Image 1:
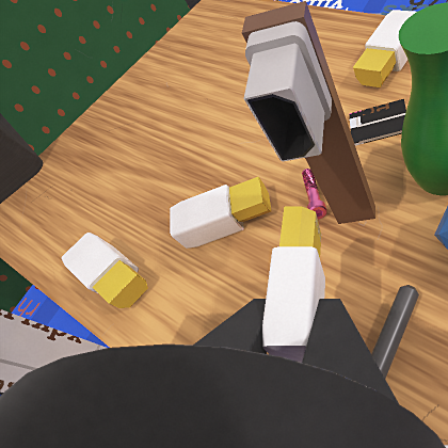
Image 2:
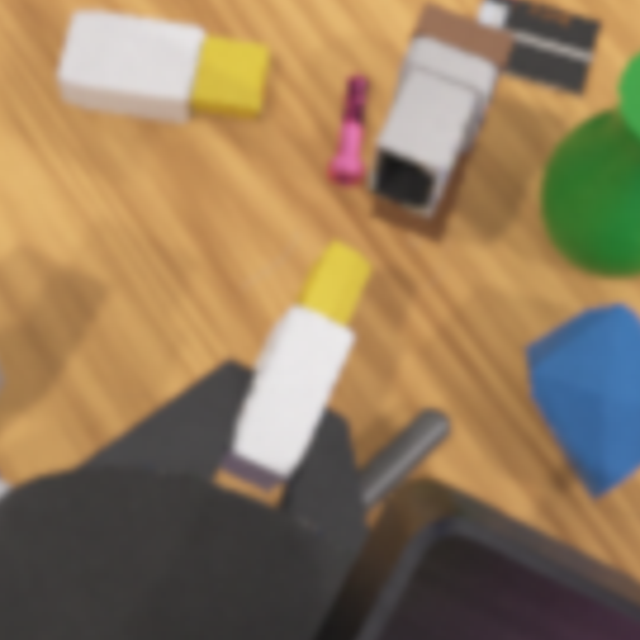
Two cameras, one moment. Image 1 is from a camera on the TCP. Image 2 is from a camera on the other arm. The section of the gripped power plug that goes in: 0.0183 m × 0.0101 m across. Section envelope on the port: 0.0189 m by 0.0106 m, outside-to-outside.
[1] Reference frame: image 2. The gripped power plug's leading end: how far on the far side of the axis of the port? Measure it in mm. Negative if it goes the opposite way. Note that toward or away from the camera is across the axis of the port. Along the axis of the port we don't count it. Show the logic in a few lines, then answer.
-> Image 2: tip at x=343, y=263, port at x=403, y=182
Image 1: tip at x=304, y=223, port at x=285, y=128
Let g be the gap along the axis, d the offset away from image 2's camera, and s the offset to the right in image 2
s ≈ -4.5 mm
In image 2 it looks 21.1 mm out along the axis: 0.89 g + 0.45 d = 21.1
In image 1 it looks 10.6 mm across the axis (right is positive): 0.46 d + 0.89 s = 10.6
Solving: g = 7.7 mm, d = 31.8 mm
=> 31.8

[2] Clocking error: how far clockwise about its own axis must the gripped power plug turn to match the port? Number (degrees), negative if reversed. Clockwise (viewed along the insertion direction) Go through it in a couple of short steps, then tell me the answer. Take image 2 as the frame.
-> Across its tip, its midline runs from x=322, y=252 to x=364, y=273
Matched to the port, that would run from x=321, y=254 to x=364, y=272
So it's rolled about 12° clockwise
=> -12

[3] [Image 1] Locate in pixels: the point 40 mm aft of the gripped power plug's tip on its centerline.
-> x=295, y=327

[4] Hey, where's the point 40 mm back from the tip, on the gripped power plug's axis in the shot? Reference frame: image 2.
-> x=268, y=429

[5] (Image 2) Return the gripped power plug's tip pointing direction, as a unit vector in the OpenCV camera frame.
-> [0.39, -0.84, 0.39]

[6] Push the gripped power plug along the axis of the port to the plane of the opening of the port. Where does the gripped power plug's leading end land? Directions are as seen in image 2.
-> x=356, y=234

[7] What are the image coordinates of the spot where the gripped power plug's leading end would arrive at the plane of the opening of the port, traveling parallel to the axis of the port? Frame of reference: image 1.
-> x=306, y=206
